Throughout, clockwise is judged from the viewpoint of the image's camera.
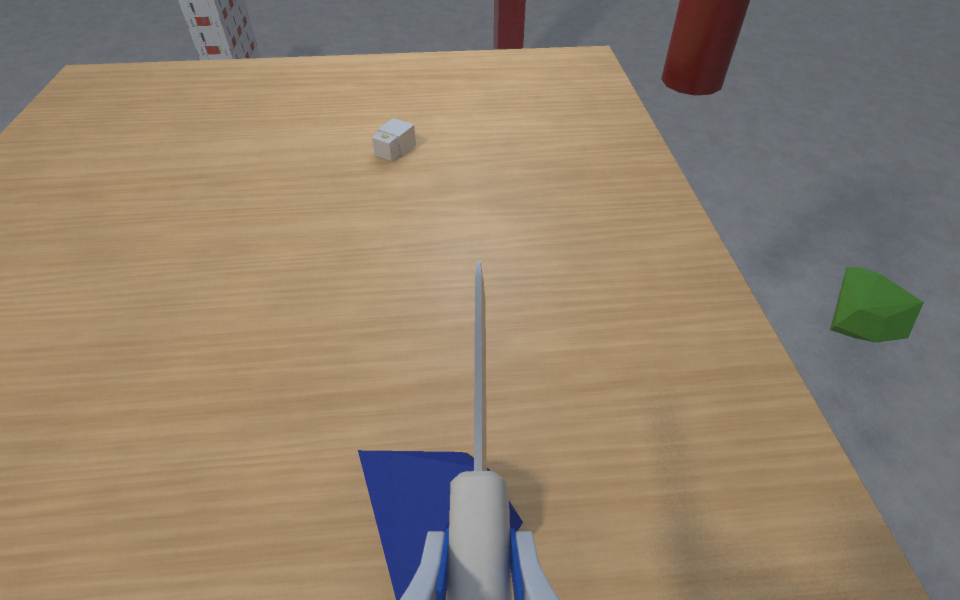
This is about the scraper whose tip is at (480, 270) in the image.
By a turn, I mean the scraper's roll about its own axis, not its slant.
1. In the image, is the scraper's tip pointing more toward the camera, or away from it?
away
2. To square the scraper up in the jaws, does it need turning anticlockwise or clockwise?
clockwise
